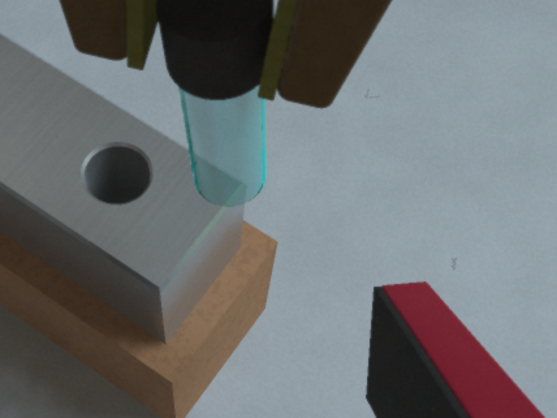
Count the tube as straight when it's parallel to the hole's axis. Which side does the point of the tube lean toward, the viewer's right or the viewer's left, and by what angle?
The viewer's right, 4°
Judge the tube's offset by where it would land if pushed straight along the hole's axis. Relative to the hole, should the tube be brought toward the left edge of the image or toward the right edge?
It should be brought toward the left edge.
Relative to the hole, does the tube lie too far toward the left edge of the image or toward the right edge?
It lies too far toward the right edge.
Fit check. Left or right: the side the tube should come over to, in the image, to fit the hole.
Left
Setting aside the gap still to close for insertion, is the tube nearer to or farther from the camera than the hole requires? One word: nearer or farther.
nearer
